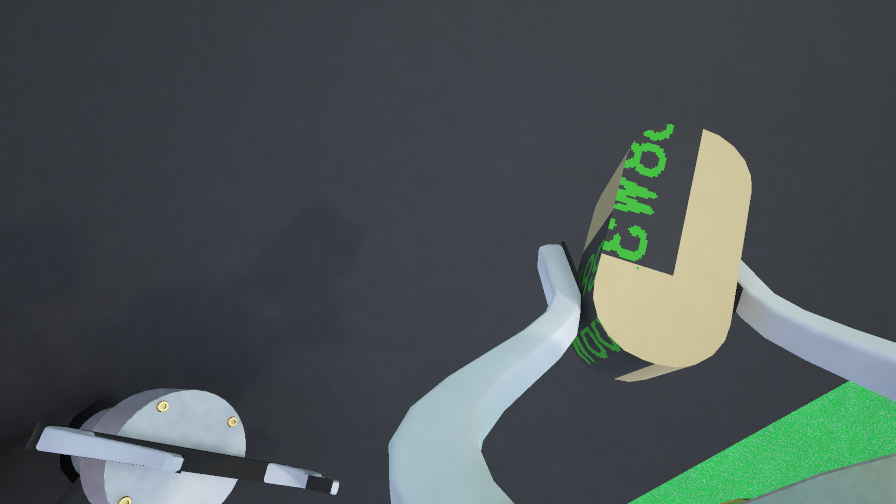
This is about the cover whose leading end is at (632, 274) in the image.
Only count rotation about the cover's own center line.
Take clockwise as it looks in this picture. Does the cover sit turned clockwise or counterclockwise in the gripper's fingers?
clockwise
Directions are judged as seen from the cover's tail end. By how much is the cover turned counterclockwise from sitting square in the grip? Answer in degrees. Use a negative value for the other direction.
-19
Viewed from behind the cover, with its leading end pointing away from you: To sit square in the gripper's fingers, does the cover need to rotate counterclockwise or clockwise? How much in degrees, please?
counterclockwise, 19°
